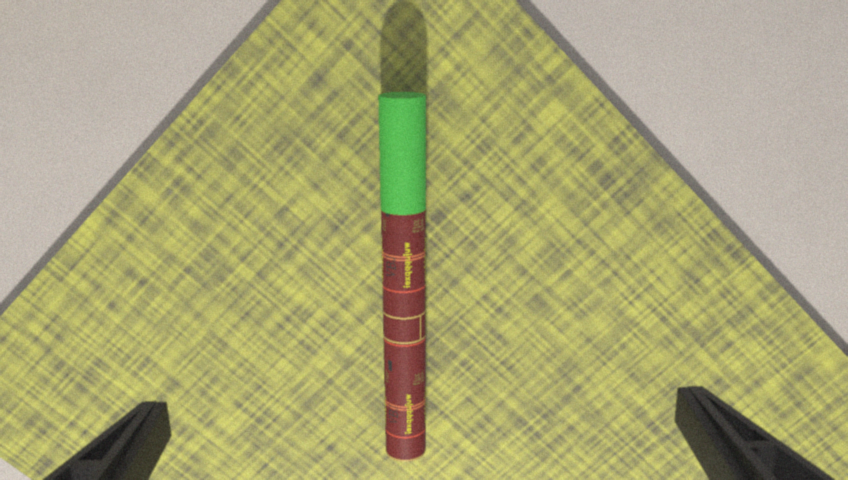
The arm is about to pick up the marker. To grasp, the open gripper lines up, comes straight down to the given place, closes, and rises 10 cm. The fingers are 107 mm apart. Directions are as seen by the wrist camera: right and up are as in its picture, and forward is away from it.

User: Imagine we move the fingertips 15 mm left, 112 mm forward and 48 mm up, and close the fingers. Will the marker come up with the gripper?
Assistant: Yes

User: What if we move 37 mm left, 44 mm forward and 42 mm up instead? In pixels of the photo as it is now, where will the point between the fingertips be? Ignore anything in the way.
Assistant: [284, 217]

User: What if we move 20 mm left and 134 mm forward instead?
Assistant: [372, 333]

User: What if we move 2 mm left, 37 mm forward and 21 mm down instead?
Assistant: [416, 458]

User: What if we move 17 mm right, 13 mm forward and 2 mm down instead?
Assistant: [499, 409]

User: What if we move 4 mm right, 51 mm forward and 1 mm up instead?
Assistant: [437, 365]

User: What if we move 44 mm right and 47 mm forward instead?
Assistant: [585, 372]
